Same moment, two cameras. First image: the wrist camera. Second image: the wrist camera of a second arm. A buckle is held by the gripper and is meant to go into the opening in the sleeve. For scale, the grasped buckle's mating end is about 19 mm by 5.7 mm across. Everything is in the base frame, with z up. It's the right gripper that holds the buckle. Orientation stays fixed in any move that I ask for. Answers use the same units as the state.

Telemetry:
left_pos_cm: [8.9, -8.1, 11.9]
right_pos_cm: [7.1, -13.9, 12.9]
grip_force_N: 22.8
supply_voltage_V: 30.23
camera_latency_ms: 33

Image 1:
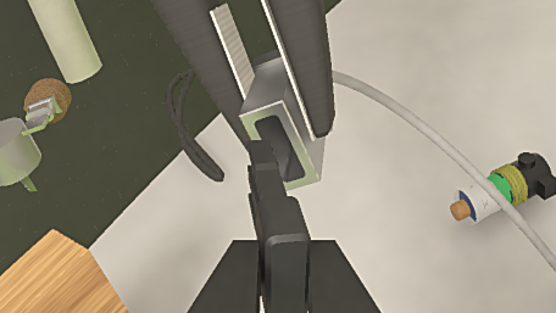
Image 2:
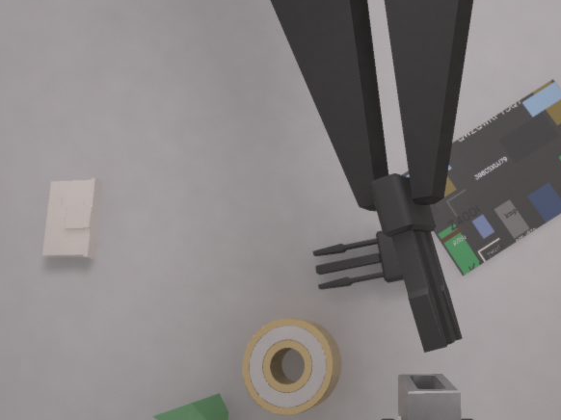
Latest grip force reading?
22.8 N

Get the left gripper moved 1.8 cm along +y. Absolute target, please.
[8.9, -6.3, 11.9]
